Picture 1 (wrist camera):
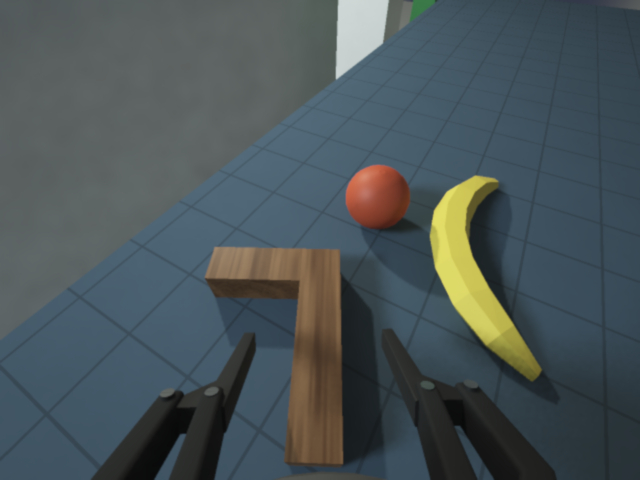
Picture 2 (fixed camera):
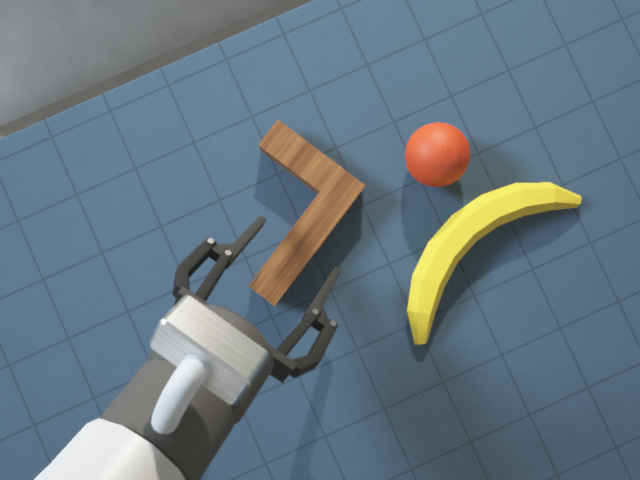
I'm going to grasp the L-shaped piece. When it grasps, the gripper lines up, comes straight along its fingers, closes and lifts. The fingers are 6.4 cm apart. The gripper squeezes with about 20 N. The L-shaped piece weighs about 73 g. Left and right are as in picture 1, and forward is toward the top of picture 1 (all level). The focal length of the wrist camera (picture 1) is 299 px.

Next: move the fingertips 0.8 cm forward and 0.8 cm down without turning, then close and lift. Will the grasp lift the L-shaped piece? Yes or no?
No

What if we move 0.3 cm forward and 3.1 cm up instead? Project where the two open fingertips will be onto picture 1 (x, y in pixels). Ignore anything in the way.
(244, 307) and (391, 304)

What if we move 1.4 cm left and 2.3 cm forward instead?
(235, 301) and (350, 298)
